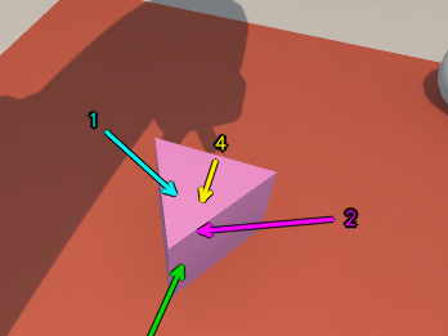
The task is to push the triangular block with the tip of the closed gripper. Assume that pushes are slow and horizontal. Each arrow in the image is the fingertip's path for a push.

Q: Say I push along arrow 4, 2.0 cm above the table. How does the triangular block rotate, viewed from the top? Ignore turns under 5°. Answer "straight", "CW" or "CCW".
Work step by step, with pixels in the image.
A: The push goes from (215, 161) to (202, 200).
In the image, it goes mostly down.
The center of mass is at (198, 213).
The push's line passes through the center of mass.
Pushing down, through the center of mass, slides it with almost no turn.
Answer: straight
